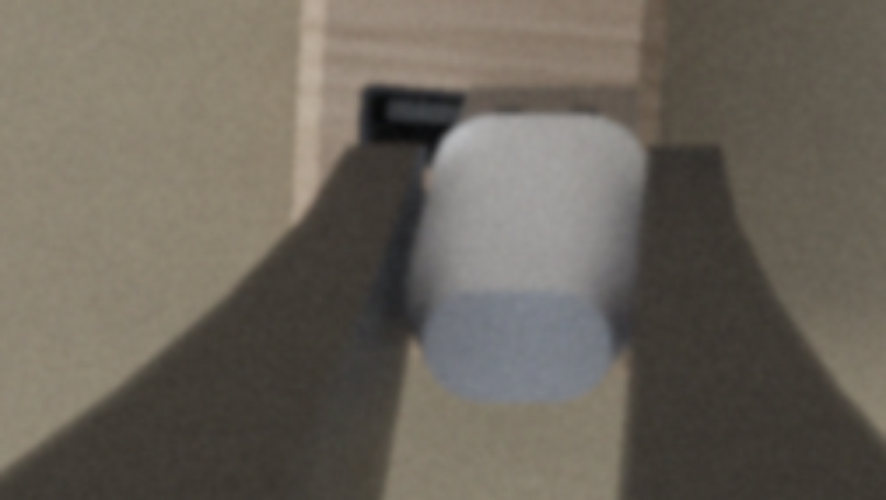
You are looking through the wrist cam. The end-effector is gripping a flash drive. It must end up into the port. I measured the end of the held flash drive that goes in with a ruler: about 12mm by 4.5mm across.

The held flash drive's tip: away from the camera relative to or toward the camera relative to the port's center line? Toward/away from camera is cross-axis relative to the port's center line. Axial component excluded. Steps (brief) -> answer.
Tip at (551, 113), port at (453, 130)
Gap along the axis ≈ 0.2 mm
Pushed straight in, it lands at (551, 112)
Its miss has a component of 37.2 px toward the camera
Scale that way ≈ 12.99 px/mm
Offset = 37.2 / 12.99 = 2.9 mm
Answer: Toward

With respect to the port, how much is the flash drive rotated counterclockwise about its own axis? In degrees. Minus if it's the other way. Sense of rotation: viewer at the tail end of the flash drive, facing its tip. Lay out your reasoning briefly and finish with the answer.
Across its tip, its midline runs from (468, 113) to (635, 113)
Matched to the port, that would run from (468, 106) to (634, 120)
So it's rolled about 5° counterclockwise
Answer: 5

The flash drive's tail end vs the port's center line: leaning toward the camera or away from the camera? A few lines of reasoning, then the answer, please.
Tip at (551, 113)
30 mm back along its center line: (525, 290)
If it were straight, that would be at (526, 275)
The difference has a component of 14.6 px away from the camera
At about 14.9 px/mm, that's 14.6 / 14.9 = 1.0 mm
Its tail end leans asin(1.0 / 30) = 2° that way, so its tip points toward the camera
Answer: Away
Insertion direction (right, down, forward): [0.00, -0.34, 0.94]
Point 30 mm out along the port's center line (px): (411, 294)
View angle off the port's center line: 20°
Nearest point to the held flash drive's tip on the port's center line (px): (452, 131)
